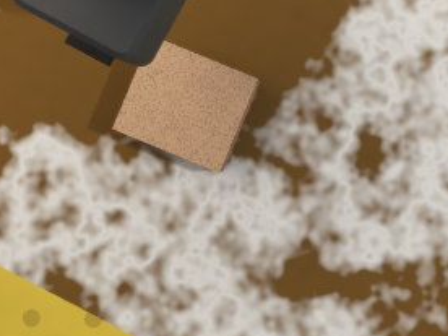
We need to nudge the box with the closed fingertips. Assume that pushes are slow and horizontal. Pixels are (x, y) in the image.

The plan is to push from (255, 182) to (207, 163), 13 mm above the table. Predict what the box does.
It slides, and turns clockwise by about 20° (seen from above).
